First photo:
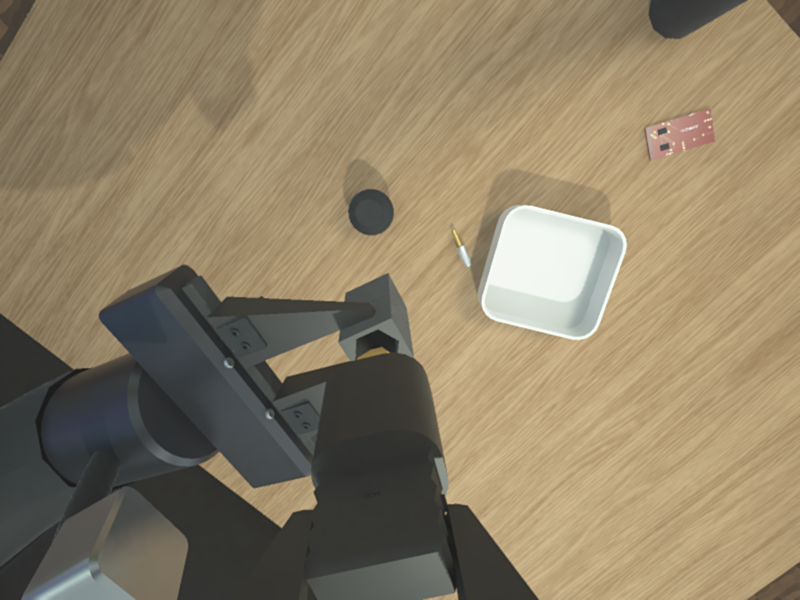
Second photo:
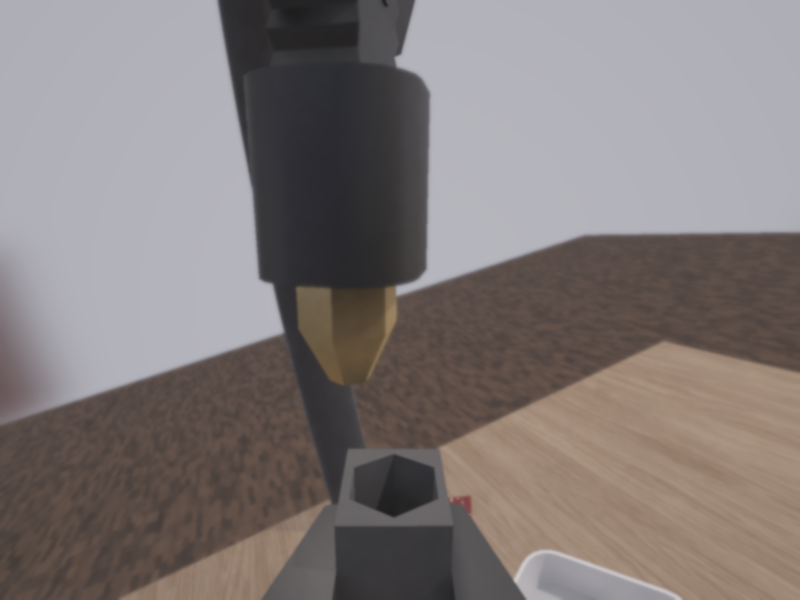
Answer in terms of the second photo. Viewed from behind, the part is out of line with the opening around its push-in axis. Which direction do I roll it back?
Counterclockwise
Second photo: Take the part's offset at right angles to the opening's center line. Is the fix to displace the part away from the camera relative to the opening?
No
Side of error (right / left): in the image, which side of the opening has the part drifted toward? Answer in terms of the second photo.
Left
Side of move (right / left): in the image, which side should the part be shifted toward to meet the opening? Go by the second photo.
Right
